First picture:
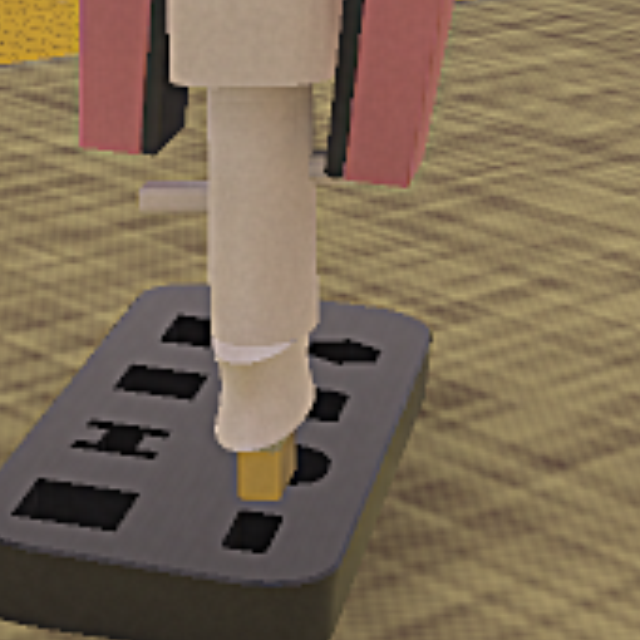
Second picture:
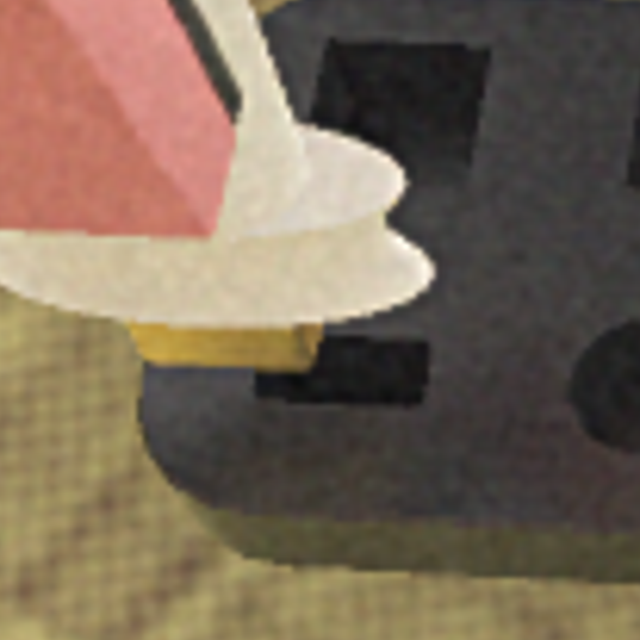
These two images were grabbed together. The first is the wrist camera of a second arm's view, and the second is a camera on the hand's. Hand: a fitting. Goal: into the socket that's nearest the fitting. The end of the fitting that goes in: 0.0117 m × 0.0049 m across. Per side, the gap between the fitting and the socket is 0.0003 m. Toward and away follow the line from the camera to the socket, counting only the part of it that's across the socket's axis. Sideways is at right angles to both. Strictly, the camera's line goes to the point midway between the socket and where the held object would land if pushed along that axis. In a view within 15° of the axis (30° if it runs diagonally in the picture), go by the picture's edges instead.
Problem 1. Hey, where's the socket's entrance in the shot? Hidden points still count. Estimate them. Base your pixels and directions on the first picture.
(252, 531)

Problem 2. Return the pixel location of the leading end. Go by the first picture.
(267, 483)

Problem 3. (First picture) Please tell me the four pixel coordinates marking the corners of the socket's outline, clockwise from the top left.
(239, 509), (284, 516), (266, 554), (219, 547)

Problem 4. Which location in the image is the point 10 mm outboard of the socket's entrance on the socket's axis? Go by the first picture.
(261, 451)

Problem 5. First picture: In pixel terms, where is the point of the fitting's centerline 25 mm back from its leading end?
(263, 266)

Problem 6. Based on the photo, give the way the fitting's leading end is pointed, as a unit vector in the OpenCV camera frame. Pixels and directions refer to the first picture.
[0.05, 0.90, 0.44]

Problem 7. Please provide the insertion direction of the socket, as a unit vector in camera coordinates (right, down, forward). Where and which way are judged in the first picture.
[-0.06, 0.88, 0.47]

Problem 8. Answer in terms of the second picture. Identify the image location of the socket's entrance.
(343, 370)

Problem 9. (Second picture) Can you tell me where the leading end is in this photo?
(235, 337)

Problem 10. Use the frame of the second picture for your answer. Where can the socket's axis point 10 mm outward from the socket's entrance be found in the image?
(308, 305)

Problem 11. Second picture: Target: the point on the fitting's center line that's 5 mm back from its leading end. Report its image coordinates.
(218, 296)

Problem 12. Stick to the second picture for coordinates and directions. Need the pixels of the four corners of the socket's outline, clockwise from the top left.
(264, 331), (435, 340), (422, 409), (249, 400)

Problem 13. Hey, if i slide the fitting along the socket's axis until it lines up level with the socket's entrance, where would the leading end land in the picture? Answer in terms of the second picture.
(266, 390)

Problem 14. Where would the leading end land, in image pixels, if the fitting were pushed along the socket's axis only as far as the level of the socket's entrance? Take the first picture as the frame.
(260, 550)

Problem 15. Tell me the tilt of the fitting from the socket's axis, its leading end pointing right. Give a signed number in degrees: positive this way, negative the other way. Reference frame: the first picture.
+6.7

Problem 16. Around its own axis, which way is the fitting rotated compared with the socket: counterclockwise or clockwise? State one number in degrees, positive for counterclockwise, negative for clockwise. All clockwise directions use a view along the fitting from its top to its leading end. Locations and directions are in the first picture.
0.0

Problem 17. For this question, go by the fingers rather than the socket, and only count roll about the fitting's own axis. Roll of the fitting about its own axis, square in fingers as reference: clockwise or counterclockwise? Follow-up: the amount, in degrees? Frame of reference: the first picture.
0.0 deg

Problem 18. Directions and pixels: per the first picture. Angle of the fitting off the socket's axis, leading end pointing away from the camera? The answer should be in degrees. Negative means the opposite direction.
-1.8

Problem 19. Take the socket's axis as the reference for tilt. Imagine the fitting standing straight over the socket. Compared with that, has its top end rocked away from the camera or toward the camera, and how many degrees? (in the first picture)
Away from the camera, 1.8 degrees.

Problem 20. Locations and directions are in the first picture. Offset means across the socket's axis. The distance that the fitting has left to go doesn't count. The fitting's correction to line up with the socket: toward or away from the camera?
Away
